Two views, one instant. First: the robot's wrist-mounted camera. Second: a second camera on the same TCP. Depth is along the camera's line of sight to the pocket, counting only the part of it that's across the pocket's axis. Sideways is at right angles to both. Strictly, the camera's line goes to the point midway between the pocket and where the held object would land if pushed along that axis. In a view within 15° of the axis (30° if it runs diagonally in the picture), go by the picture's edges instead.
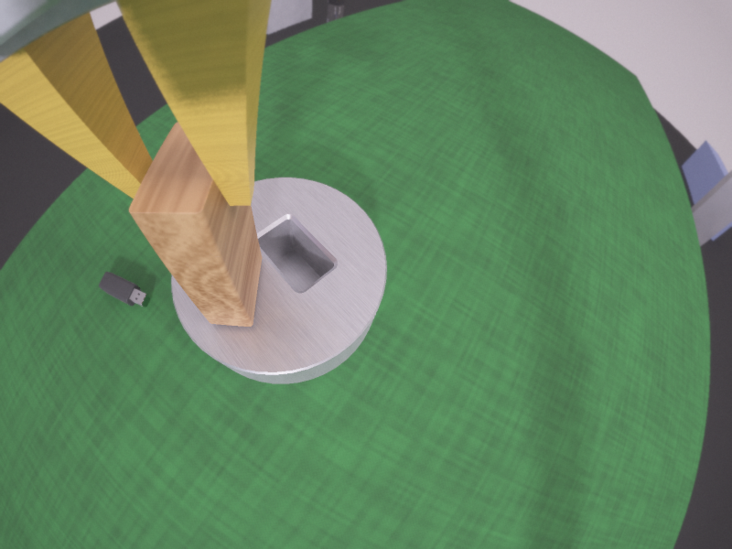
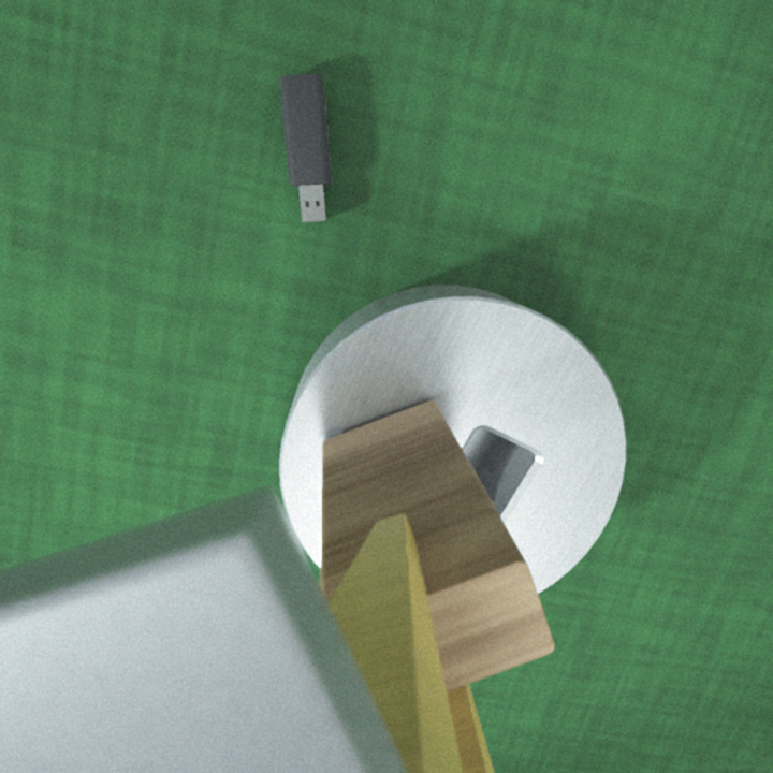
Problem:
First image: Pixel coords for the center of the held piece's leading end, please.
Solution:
(235, 288)
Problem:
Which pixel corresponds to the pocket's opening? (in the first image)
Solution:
(293, 250)
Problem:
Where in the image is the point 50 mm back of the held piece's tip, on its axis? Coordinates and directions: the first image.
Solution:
(210, 228)
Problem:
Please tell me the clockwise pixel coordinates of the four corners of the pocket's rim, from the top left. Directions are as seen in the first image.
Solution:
(254, 239), (289, 215), (336, 263), (299, 291)
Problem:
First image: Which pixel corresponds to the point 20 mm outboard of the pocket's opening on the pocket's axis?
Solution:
(290, 229)
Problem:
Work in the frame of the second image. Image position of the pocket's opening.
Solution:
(480, 492)
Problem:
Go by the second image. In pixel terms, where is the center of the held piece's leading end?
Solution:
(389, 450)
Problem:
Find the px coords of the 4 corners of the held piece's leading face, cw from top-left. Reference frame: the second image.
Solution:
(319, 442), (434, 398), (455, 457), (345, 499)
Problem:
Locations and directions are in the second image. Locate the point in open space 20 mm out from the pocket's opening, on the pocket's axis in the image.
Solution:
(495, 522)
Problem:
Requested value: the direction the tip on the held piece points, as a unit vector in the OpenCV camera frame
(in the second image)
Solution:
[-0.11, -0.31, 0.94]
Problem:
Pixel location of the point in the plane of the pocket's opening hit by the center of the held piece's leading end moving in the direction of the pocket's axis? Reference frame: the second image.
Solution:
(388, 447)
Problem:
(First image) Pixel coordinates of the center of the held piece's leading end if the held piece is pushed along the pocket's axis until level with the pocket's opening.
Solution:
(237, 290)
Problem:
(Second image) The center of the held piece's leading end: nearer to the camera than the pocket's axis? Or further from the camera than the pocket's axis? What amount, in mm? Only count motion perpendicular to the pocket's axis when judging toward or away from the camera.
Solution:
nearer, 27 mm
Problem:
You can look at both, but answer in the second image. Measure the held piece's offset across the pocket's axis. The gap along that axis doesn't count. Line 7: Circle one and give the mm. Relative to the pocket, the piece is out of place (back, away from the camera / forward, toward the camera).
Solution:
Forward, toward the camera, 27 mm
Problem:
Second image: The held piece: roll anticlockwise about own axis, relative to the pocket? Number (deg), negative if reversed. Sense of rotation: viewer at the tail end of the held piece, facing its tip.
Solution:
-43
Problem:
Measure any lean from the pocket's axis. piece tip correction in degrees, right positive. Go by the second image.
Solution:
2
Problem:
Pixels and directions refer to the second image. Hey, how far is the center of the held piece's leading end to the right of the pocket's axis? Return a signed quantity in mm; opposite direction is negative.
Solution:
-24
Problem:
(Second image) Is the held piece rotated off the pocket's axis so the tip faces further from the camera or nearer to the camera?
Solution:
nearer
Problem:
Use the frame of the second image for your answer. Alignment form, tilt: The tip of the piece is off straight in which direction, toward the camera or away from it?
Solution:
The tip is off straight by 3° toward the camera.
